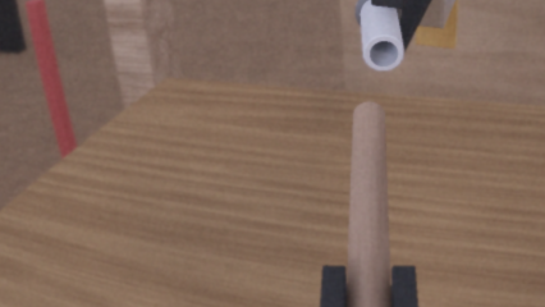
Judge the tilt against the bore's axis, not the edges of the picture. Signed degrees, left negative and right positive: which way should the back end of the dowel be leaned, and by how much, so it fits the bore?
+3°
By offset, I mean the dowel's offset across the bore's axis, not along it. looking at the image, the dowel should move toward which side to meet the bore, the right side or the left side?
the right side
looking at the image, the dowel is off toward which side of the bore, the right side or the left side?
the left side
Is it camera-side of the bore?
No.
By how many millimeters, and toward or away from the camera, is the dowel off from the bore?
1 mm away from the camera.
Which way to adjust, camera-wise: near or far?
Near.
